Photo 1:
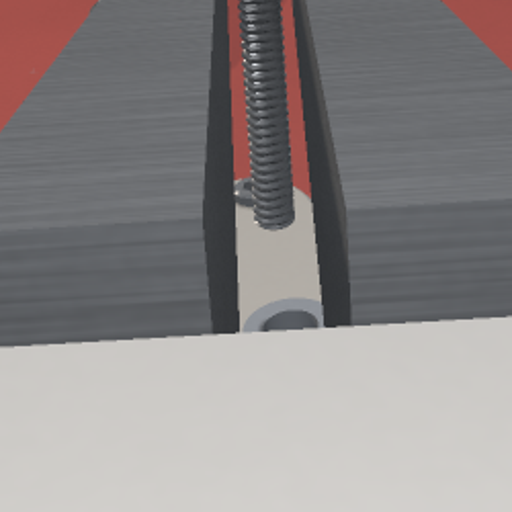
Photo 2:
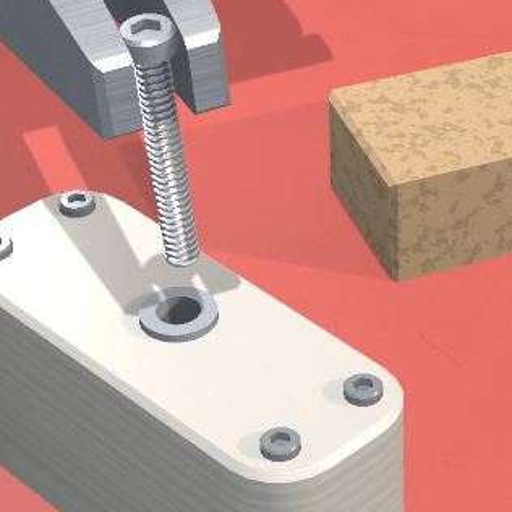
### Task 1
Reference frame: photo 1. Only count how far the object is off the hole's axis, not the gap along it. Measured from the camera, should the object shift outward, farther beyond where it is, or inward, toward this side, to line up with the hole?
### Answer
Inward
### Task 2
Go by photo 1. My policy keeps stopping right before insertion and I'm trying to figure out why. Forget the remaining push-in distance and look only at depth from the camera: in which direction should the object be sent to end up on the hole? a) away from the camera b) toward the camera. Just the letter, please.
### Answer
b
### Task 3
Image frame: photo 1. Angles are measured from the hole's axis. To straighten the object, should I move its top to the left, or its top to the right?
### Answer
Top to the left
